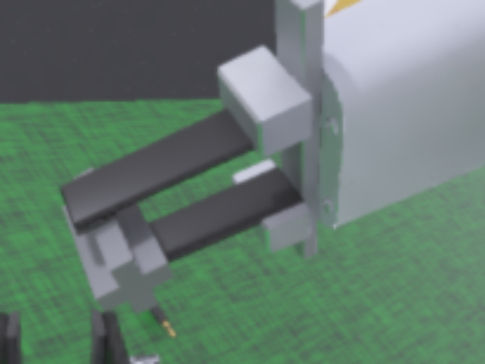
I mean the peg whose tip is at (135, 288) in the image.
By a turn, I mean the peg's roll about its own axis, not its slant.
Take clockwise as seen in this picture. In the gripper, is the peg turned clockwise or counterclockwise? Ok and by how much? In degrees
counterclockwise, 5.9 deg

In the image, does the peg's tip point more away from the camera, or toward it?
toward
